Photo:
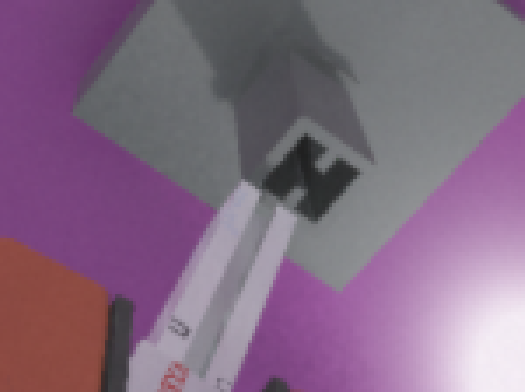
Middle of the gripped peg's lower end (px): (253, 220)
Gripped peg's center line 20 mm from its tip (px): (219, 293)
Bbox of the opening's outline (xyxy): [260, 137, 360, 219]
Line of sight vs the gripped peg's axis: 29°
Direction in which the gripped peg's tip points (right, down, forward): [0.30, -0.39, 0.87]
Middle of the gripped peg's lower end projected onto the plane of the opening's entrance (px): (251, 209)

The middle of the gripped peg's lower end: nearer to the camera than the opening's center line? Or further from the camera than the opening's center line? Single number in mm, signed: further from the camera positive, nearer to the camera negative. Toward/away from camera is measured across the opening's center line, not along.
3

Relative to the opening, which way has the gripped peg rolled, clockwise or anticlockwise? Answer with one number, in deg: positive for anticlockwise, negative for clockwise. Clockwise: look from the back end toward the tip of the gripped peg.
5

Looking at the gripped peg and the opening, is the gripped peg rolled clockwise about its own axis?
No

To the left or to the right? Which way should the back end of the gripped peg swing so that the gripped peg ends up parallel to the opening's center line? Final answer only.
Right

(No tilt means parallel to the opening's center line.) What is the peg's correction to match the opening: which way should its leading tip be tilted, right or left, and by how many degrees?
Left, 15 degrees
